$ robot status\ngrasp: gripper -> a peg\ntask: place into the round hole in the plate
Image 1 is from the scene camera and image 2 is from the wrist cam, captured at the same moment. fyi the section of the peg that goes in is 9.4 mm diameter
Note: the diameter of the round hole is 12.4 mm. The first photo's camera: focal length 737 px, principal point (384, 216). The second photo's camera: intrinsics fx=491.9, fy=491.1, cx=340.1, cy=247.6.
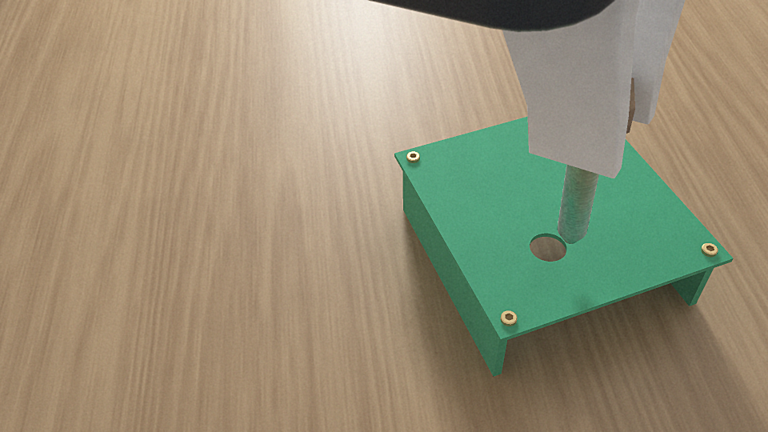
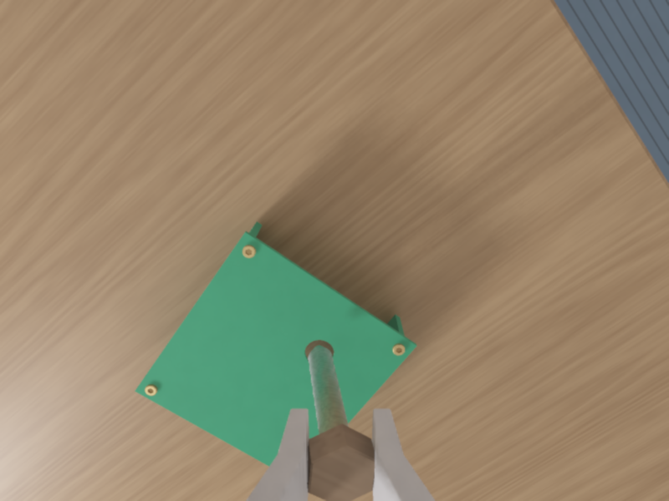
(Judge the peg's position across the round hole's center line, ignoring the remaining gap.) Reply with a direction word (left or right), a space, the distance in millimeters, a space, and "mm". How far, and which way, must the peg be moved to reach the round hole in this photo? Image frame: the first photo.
left 6.3 mm
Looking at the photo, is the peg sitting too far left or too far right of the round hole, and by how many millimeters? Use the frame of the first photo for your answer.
Too far right, 6.3 mm
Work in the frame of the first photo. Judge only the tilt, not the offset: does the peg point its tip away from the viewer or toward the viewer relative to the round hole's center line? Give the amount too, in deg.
away, 7.7 deg
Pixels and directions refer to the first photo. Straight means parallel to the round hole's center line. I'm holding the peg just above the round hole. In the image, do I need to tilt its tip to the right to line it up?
No
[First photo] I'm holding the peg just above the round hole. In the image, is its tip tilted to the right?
Yes
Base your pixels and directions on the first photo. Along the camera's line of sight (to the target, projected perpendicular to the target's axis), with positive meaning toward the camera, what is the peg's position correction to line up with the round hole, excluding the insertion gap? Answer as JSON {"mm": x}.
{"mm": -1.9}
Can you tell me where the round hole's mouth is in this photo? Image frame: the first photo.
(548, 247)
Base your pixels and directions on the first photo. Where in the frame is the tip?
(570, 238)
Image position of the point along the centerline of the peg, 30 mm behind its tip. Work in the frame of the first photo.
(580, 181)
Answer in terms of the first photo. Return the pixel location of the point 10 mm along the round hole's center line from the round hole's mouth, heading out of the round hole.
(552, 227)
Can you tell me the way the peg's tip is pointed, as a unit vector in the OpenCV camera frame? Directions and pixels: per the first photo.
[0.10, 0.58, 0.81]
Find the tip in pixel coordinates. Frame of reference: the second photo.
(318, 350)
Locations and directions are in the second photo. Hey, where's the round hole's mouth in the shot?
(319, 352)
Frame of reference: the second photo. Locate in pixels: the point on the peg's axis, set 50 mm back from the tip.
(334, 435)
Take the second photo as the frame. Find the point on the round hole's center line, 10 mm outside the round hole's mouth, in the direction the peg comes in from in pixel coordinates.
(318, 366)
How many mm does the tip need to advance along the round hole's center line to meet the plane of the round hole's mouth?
8.8 mm
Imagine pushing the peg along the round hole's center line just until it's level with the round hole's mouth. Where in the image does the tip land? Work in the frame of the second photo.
(319, 339)
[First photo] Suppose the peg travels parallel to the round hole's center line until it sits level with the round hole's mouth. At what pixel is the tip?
(566, 255)
